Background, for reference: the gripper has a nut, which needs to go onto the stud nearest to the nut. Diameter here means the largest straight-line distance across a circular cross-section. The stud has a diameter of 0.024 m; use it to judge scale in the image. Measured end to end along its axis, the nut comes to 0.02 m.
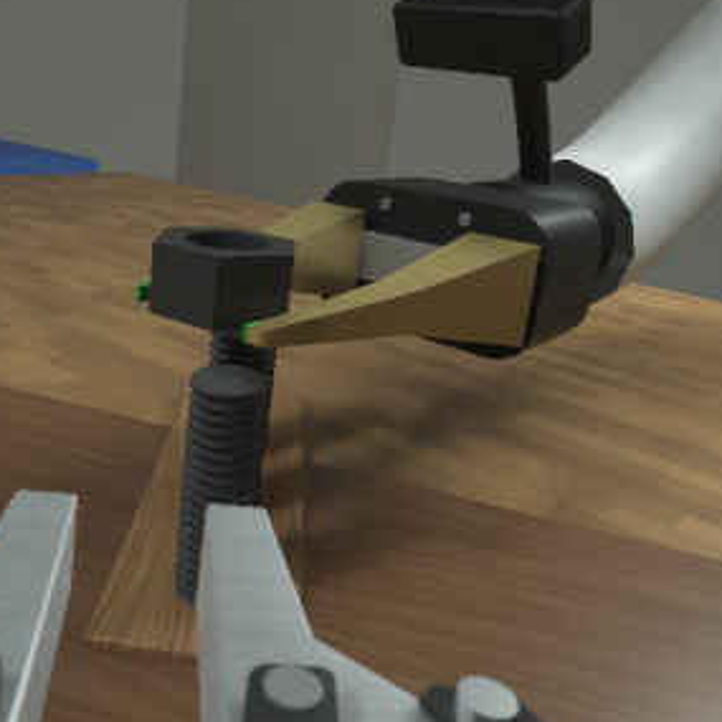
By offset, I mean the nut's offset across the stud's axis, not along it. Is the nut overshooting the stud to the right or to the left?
left
